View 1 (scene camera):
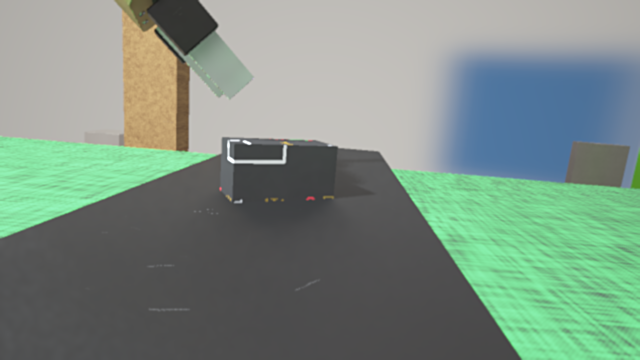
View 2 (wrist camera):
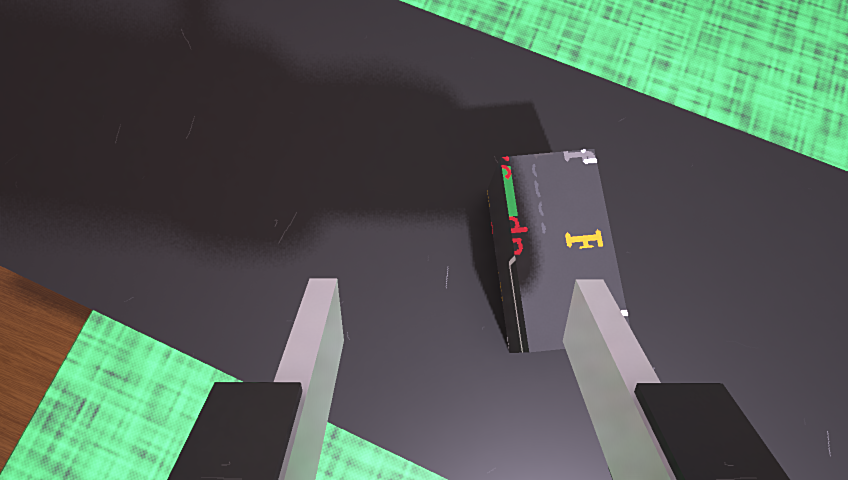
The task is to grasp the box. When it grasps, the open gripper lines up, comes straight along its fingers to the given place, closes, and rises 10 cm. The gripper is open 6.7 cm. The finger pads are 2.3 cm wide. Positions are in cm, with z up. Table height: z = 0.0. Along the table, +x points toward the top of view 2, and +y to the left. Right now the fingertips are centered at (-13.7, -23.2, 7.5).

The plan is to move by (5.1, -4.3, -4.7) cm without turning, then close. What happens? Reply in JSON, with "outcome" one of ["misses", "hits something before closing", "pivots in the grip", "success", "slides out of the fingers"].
{"outcome": "success"}

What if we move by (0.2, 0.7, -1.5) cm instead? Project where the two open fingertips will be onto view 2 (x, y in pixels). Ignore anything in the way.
(328, 307) and (533, 308)

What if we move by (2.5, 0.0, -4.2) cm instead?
(361, 255) and (531, 256)
